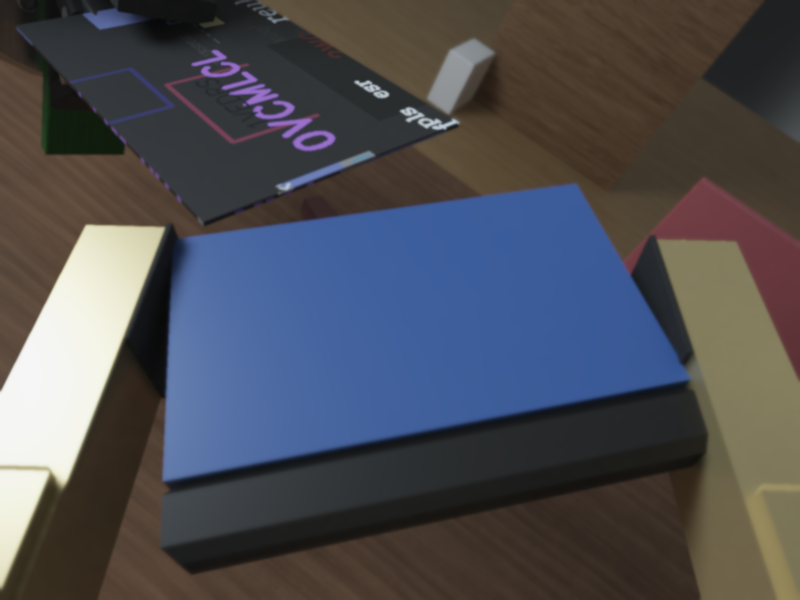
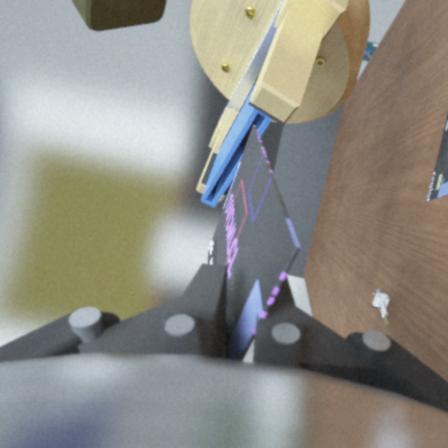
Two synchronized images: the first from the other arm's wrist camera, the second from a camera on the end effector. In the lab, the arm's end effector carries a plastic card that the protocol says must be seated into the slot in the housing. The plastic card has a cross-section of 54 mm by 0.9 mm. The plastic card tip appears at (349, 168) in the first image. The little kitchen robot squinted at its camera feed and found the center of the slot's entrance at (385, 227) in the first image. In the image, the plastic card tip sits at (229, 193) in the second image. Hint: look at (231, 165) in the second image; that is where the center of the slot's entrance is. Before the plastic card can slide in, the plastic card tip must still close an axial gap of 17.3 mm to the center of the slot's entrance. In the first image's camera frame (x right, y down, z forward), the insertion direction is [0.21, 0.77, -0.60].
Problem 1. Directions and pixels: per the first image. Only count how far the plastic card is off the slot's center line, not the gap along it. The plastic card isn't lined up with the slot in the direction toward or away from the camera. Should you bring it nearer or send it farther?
Nearer

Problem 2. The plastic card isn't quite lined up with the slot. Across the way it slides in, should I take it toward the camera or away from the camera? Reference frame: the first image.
toward

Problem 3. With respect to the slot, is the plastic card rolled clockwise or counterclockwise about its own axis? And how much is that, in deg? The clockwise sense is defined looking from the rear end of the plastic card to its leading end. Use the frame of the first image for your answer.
counterclockwise, 7 deg

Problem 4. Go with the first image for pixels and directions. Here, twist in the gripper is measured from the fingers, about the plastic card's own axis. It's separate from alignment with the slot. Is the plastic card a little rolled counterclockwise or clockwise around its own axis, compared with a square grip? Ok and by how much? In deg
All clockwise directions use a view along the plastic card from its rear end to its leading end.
clockwise, 17 deg

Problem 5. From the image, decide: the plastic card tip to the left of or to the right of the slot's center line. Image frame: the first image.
left

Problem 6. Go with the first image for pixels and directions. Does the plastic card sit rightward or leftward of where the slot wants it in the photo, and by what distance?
Leftward, 3.3 mm

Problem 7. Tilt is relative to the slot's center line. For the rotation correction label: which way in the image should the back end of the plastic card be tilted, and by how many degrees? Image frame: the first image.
Right, 29°
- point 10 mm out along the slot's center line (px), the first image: (373, 184)
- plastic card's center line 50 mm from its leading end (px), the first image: (207, 60)
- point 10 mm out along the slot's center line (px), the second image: (226, 182)
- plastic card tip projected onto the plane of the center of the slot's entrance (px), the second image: (239, 163)
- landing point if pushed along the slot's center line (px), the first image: (366, 240)

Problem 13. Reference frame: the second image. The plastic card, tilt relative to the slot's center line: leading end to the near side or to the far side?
far side

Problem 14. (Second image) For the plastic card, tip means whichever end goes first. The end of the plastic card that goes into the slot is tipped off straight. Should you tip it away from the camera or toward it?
toward

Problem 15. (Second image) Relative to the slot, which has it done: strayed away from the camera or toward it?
toward

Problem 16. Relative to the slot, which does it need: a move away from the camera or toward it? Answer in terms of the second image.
away

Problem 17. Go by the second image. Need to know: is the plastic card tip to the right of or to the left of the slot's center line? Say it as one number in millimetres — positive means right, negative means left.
+2.7

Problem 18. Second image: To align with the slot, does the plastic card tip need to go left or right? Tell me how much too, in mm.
left, 2.7 mm
